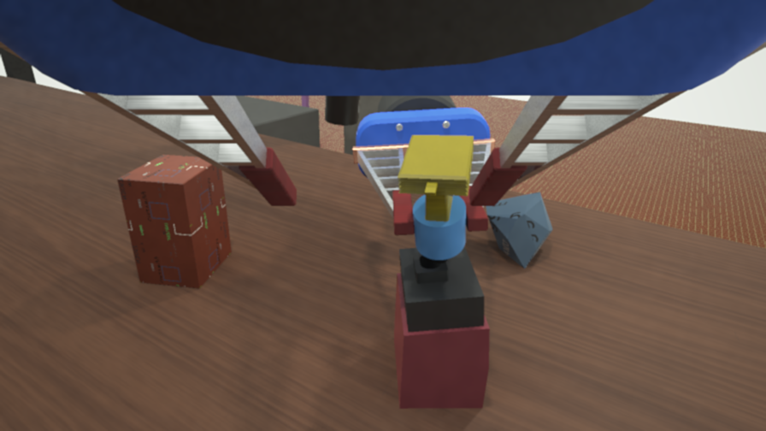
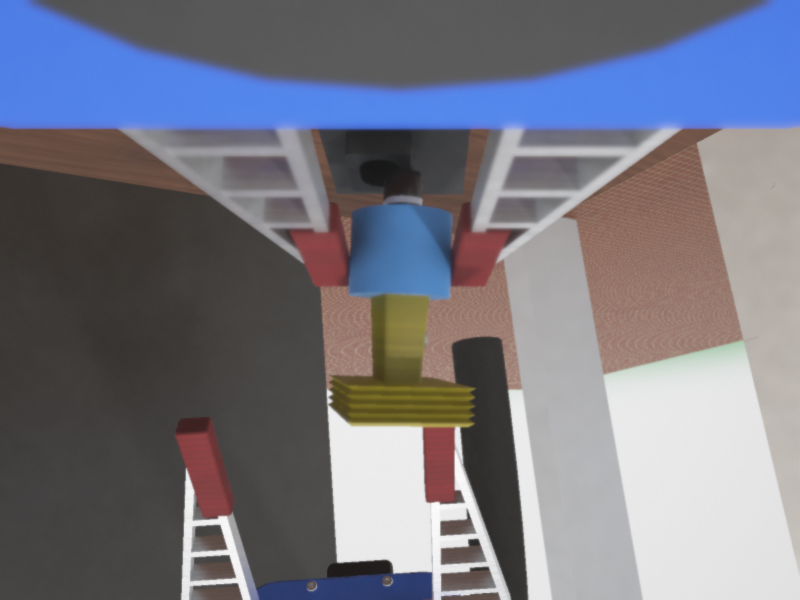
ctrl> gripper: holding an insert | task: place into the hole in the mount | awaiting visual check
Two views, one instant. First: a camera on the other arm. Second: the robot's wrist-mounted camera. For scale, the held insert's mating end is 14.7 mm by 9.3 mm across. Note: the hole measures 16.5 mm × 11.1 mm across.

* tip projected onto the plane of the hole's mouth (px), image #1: (440, 257)
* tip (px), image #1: (440, 255)
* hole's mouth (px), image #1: (429, 261)
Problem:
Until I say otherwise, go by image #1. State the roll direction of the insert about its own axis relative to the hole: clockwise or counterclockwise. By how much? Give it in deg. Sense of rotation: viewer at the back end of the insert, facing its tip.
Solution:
15° clockwise
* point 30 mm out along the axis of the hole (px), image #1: (427, 211)
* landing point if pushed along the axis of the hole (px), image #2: (403, 169)
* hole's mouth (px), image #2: (380, 173)
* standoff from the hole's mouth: 1.6 mm
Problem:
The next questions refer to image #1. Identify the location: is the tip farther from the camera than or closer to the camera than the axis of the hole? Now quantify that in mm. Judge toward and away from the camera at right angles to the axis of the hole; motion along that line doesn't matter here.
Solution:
3.1 mm farther
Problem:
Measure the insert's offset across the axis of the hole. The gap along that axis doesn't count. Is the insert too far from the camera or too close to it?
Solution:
Too far from the camera, by 3.1 mm.
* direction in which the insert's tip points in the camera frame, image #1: [0.10, 0.79, 0.61]
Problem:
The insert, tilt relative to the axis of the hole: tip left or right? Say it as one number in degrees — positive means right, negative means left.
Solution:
0
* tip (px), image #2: (403, 175)
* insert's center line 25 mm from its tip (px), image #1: (439, 220)
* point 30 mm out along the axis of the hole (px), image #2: (377, 278)
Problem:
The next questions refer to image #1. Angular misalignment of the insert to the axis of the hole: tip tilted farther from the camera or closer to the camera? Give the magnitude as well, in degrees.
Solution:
13° farther
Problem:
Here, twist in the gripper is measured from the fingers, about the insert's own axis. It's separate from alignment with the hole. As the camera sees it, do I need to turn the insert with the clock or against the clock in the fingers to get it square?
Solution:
against
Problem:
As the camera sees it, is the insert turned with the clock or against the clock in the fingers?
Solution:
with
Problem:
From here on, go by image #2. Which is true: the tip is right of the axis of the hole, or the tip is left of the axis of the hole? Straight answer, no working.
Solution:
right
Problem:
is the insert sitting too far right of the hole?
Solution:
yes
